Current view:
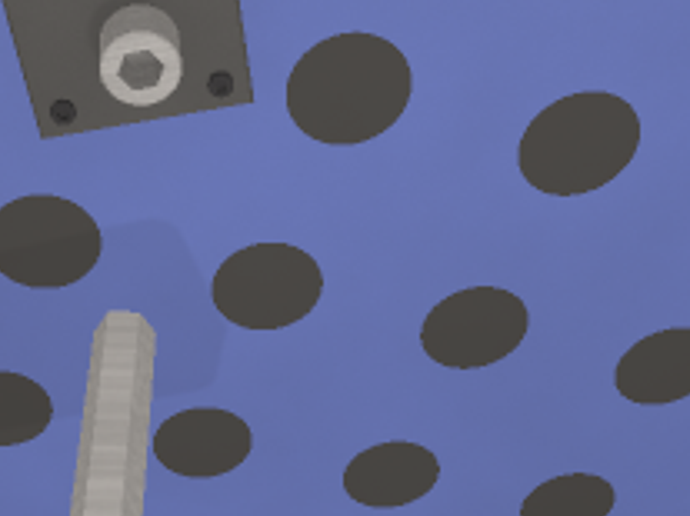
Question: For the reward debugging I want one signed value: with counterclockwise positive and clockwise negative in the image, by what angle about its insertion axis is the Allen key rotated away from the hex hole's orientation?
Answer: -9°

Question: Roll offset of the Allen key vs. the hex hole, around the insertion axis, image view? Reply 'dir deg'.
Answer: cw 9

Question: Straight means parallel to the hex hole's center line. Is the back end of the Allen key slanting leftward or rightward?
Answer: It slants leftward.

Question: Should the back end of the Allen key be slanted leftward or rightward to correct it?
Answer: It should be slanted rightward.

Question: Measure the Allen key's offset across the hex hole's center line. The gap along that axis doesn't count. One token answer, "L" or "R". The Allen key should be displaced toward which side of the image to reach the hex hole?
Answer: R

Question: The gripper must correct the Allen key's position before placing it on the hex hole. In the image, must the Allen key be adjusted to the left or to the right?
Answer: To the right

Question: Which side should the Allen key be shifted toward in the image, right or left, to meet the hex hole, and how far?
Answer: Right, 3.3 mm
